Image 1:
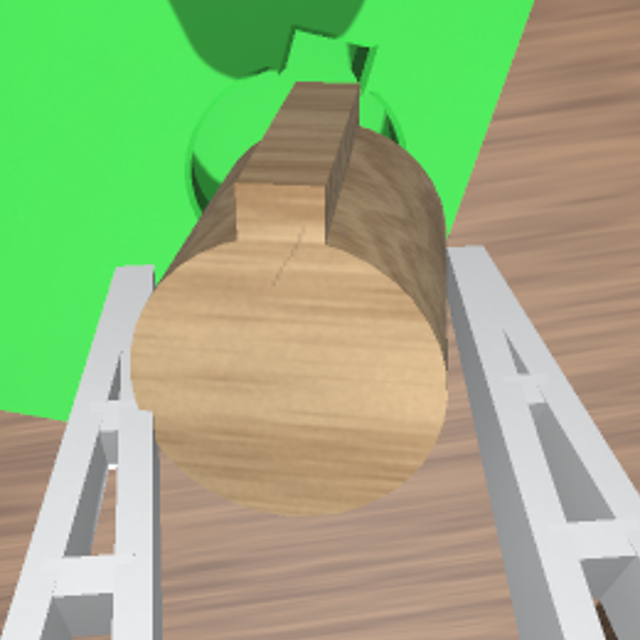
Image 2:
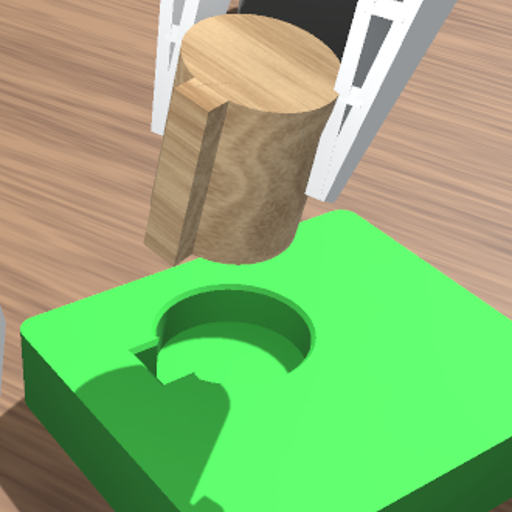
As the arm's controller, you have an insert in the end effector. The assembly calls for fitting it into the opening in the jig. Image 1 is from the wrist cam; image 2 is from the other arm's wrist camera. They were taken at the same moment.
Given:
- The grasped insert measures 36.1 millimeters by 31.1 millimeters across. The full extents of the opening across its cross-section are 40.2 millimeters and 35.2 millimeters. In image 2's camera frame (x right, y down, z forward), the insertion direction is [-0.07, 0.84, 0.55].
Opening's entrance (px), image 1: (296, 172)
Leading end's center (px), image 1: (327, 234)
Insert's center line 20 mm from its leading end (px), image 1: (308, 301)
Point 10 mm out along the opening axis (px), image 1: (302, 195)
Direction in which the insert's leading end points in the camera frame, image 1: [0.19, -0.38, 0.91]
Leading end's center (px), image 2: (224, 211)
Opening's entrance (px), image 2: (234, 331)
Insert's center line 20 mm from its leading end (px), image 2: (244, 136)
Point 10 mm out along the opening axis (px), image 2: (236, 295)
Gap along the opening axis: 33 mm
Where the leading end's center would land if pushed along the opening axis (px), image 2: (218, 336)
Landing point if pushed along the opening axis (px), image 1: (304, 149)
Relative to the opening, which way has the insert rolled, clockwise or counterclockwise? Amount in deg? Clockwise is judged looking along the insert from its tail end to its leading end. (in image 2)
16° counterclockwise
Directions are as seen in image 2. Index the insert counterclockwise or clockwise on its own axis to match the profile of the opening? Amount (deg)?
16° clockwise
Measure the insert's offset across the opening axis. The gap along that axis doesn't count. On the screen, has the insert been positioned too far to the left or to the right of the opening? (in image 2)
It has been positioned too far to the left.
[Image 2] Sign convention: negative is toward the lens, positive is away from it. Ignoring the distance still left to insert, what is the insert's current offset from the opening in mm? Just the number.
-2
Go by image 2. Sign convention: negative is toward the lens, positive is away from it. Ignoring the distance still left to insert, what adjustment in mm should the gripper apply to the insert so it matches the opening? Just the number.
2
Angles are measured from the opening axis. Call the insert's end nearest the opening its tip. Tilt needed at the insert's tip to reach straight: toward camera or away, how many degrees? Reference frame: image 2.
Toward, 10°
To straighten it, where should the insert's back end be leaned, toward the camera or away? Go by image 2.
It should be leaned away from the camera.
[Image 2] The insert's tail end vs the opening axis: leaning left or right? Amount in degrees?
9° right
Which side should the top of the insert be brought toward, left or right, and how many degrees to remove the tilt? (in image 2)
Left, 9°
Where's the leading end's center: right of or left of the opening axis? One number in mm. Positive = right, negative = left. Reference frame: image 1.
+2
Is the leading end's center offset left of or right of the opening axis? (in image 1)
Right
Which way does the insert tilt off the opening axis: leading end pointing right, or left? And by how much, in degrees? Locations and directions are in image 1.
12° right
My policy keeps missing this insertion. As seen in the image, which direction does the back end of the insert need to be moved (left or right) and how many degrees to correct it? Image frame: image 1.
Right, 12 degrees
